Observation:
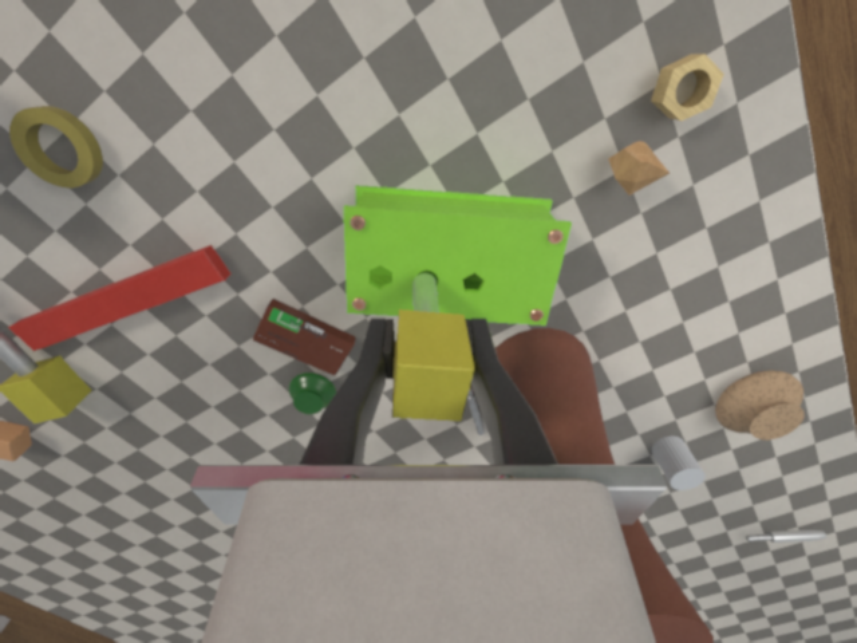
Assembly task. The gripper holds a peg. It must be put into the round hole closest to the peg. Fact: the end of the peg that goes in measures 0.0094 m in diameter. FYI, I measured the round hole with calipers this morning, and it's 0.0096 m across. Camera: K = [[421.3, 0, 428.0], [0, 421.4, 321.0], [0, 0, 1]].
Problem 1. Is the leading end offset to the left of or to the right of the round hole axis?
left
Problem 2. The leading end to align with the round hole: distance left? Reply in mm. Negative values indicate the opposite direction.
-1.0
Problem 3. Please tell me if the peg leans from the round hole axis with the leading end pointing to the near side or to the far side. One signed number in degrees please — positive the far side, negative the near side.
-3.1
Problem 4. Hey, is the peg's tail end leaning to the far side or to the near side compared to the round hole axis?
far side
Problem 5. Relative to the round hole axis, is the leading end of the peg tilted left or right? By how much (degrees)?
2.2° left
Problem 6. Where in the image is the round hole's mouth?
(427, 280)
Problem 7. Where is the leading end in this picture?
(424, 283)
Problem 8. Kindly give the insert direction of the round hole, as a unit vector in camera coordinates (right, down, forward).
[0.00, -0.53, 0.85]
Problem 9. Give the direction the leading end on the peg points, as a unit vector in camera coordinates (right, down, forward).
[-0.04, -0.57, 0.82]
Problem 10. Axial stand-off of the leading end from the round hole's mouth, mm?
2.7 mm
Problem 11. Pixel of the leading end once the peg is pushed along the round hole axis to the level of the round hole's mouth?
(424, 280)
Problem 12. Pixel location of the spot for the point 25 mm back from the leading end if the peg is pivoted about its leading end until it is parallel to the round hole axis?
(423, 315)
